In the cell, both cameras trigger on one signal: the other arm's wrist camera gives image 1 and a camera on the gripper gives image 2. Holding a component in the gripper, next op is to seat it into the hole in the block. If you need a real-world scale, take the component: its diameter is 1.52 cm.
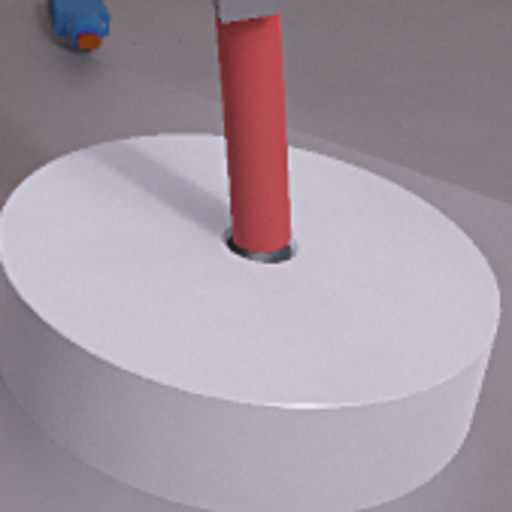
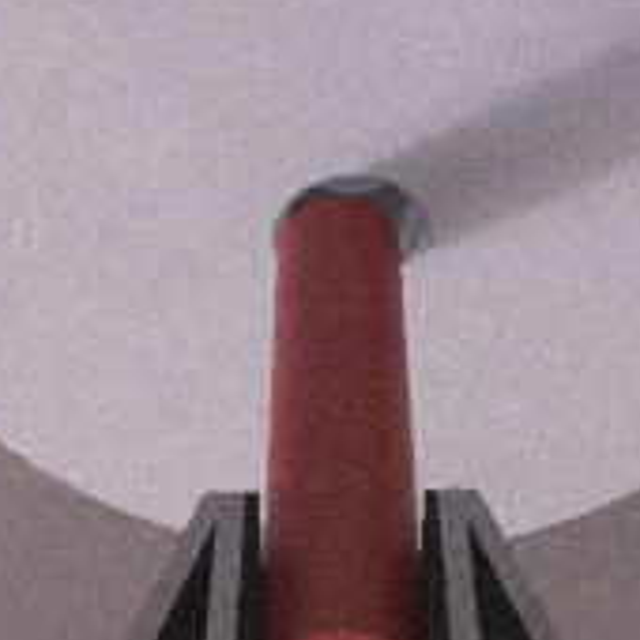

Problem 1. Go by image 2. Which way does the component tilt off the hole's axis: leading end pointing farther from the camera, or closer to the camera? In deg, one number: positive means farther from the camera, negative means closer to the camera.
+11

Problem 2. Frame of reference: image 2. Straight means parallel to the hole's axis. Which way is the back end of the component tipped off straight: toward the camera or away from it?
The back end is tipped toward the camera.

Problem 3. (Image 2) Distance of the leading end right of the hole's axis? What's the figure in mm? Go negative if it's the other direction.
-1.8

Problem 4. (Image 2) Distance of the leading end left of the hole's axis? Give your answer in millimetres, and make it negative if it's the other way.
+1.8

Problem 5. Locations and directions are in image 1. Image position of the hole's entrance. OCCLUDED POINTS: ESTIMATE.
[260, 242]

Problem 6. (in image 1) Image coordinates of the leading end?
[262, 239]

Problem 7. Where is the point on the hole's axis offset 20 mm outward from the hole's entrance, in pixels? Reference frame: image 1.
[271, 175]

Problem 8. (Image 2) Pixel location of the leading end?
[338, 247]

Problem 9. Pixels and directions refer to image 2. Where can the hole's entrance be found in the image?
[352, 239]

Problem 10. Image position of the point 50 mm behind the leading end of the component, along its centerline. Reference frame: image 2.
[341, 473]

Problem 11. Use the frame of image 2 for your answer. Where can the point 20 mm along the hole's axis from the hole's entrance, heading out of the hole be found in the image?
[354, 345]

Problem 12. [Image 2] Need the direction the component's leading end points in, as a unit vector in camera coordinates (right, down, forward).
[-0.02, -0.59, 0.81]

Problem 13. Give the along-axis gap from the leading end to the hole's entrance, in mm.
2.1 mm

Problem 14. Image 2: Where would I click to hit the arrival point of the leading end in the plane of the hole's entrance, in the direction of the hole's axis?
[338, 237]

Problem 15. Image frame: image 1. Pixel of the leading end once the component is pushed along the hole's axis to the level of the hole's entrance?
[261, 246]

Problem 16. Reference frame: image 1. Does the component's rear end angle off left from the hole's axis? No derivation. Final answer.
yes
